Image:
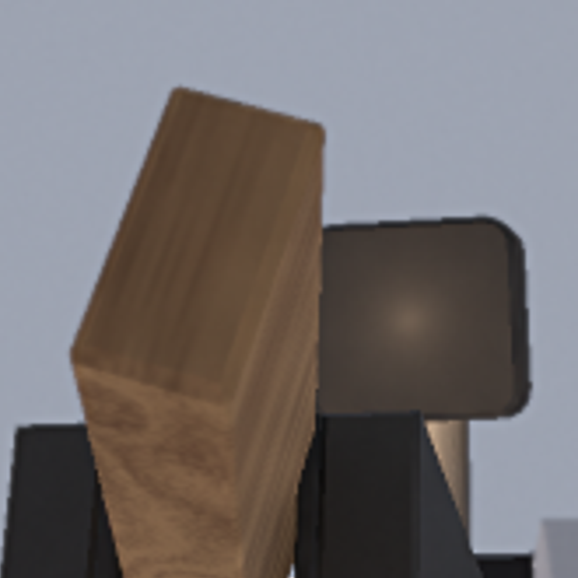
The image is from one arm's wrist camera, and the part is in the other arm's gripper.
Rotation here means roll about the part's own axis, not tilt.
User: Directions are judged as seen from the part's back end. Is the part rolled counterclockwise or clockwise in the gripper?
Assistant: counterclockwise

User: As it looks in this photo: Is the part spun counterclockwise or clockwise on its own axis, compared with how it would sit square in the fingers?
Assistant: clockwise

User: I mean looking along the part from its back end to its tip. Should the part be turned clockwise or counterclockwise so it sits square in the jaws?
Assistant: clockwise

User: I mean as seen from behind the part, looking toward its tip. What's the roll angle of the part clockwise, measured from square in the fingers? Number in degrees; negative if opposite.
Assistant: -15
